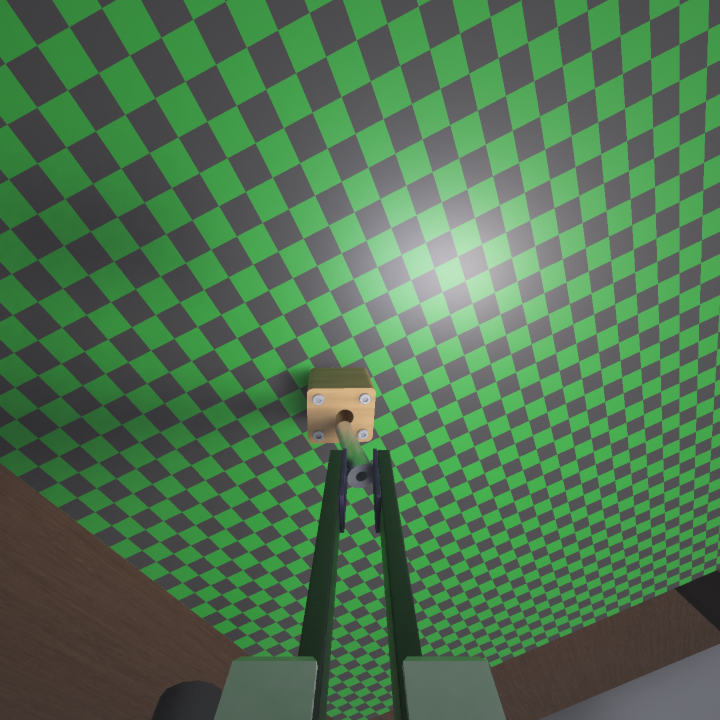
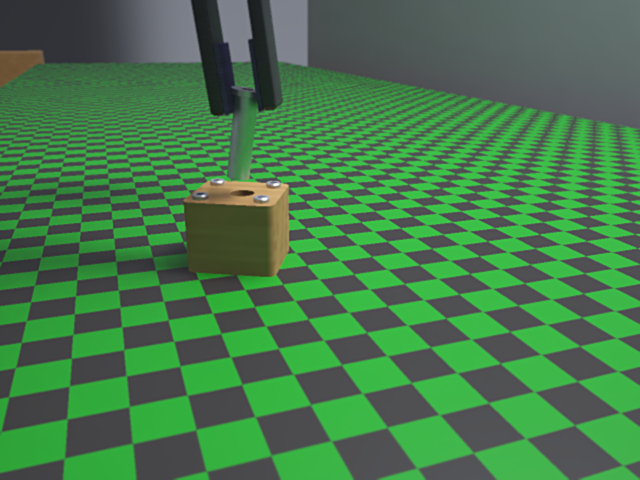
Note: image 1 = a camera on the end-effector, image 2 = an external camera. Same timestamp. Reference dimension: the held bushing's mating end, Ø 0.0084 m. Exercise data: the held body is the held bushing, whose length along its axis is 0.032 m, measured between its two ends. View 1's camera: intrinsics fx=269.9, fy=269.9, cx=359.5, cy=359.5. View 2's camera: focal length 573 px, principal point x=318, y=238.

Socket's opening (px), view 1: x=344, y=417
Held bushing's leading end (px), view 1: x=343, y=428
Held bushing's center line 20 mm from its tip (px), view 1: x=353, y=455
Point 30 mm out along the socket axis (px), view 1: x=350, y=457
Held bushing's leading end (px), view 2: x=238, y=177
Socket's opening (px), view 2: x=242, y=193
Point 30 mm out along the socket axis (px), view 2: x=239, y=113
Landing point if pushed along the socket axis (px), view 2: x=238, y=194
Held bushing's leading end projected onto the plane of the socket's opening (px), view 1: x=342, y=421
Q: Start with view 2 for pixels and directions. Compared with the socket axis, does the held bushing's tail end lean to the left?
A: No
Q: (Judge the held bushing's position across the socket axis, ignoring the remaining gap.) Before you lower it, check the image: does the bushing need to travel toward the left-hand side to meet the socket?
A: No
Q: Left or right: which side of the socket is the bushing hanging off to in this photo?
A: left
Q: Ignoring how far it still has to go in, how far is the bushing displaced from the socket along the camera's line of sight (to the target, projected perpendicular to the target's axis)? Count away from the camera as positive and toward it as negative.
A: -2 mm
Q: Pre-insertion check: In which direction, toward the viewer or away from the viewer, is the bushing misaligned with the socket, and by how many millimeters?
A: Toward the viewer, 2 mm
